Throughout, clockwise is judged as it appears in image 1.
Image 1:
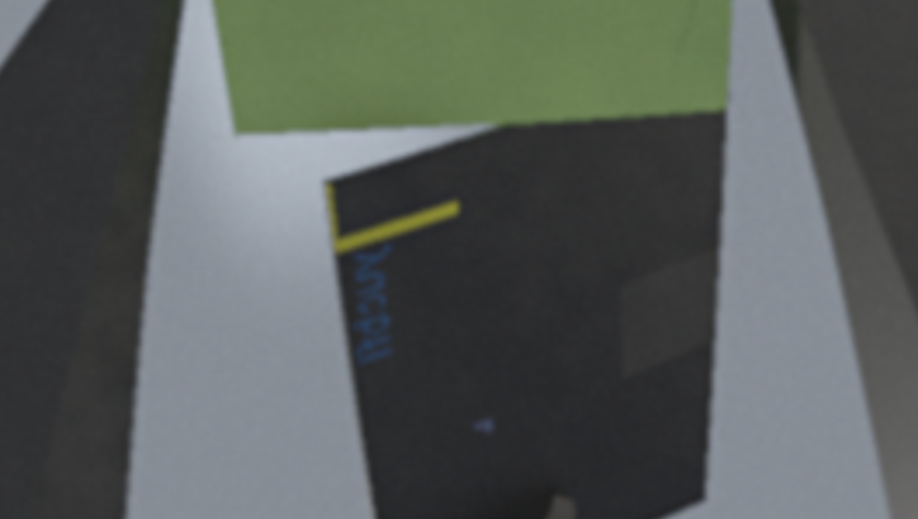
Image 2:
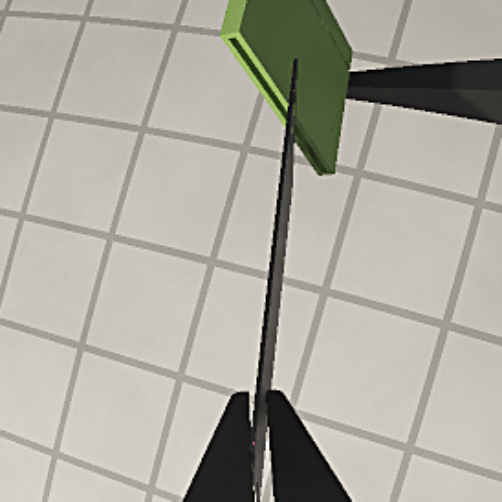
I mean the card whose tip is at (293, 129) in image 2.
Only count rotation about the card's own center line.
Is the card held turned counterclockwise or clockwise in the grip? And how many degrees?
0.0 degrees
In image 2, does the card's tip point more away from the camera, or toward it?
away
